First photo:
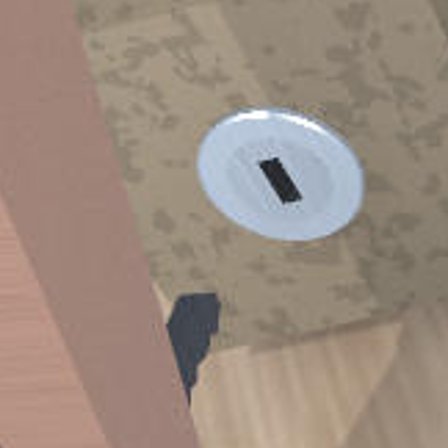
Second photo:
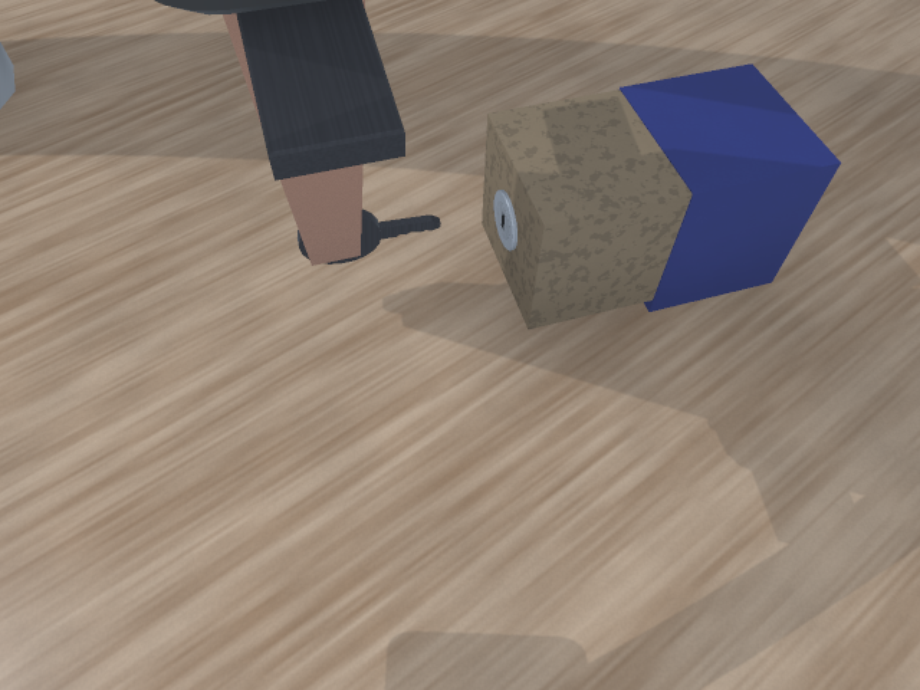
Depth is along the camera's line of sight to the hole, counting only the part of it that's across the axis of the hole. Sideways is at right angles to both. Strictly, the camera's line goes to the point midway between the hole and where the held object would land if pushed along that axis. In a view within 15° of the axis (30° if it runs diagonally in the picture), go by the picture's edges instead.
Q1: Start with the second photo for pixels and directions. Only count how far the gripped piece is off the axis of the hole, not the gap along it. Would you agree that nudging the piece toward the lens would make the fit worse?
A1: No
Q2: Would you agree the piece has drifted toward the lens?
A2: No
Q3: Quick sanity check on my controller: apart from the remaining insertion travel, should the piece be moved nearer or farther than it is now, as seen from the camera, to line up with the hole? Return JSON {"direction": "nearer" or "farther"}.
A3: {"direction": "nearer"}
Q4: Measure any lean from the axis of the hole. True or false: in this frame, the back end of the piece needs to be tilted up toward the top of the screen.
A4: False
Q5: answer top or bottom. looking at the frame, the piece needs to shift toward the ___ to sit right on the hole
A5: bottom
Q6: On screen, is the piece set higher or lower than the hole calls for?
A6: higher
